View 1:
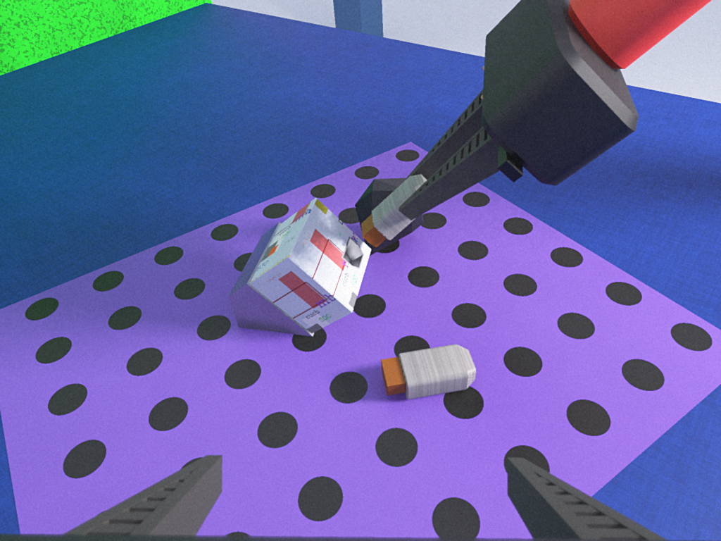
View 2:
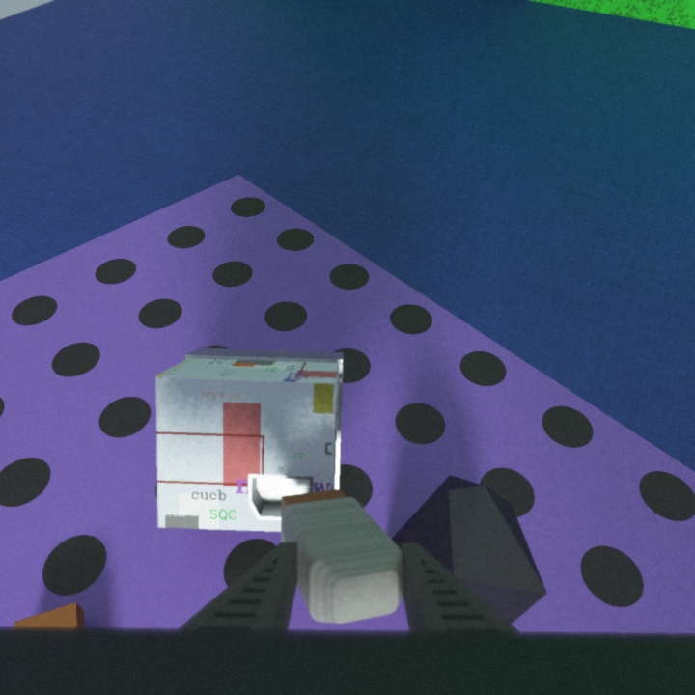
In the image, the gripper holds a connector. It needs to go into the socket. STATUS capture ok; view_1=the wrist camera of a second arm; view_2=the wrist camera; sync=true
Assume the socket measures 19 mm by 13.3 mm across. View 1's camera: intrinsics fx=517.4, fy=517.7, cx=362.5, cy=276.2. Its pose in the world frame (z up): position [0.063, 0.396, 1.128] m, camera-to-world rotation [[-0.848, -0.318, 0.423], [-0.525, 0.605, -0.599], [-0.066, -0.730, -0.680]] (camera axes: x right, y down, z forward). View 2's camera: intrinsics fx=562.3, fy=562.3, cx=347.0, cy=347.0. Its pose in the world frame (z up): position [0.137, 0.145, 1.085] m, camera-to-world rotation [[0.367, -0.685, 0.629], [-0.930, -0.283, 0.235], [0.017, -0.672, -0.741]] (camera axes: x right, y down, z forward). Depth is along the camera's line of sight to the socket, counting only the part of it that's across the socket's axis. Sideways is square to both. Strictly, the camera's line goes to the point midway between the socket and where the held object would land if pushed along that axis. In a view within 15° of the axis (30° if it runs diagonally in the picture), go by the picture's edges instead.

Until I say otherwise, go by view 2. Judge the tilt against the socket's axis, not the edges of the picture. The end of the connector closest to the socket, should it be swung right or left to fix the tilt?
It should be swung right.
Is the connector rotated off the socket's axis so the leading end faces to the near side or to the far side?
far side
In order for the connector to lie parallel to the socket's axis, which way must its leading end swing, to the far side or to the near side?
near side
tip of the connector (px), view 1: [368, 236]
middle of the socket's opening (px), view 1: [353, 254]
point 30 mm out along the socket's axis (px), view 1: [388, 233]
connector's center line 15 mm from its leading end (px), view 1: [385, 221]
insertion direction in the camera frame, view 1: [-0.70, 0.40, 0.59]
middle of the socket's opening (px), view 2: [280, 498]
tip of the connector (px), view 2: [310, 512]
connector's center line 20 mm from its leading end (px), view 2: [329, 539]
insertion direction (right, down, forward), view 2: [0.01, -0.13, 0.99]
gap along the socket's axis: 0.010 m
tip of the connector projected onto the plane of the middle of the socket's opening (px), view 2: [313, 498]
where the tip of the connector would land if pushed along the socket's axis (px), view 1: [357, 243]
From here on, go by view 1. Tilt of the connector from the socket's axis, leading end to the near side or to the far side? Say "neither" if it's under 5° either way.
near side
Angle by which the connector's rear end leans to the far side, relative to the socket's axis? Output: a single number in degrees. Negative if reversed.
16
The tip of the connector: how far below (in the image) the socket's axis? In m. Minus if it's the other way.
-0.005
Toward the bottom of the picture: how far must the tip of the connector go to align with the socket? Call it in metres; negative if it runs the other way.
0.005
